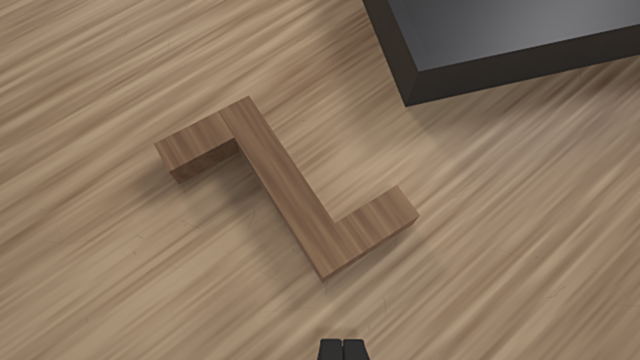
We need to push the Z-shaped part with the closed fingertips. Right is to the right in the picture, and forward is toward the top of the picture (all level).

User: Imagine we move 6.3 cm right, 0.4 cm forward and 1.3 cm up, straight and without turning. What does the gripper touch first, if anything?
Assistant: Nothing

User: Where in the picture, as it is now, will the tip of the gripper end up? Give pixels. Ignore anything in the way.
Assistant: (522, 347)

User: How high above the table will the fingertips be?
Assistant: 2.2 cm

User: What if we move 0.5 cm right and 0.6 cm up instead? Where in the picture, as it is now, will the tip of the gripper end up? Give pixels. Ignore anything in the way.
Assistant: (355, 358)
